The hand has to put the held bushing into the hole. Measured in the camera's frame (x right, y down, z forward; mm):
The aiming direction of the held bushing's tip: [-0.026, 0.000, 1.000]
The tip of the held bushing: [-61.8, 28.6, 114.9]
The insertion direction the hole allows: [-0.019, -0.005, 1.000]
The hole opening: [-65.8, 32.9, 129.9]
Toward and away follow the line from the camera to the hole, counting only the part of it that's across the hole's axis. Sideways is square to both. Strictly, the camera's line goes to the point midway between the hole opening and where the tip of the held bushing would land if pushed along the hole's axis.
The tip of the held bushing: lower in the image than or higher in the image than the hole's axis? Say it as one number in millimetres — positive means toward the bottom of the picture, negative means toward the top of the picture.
-2.2
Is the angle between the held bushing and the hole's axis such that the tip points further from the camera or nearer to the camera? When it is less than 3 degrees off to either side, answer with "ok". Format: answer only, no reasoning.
ok
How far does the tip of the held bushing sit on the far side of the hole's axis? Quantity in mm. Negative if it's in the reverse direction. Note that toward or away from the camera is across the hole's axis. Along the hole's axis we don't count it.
-5.4
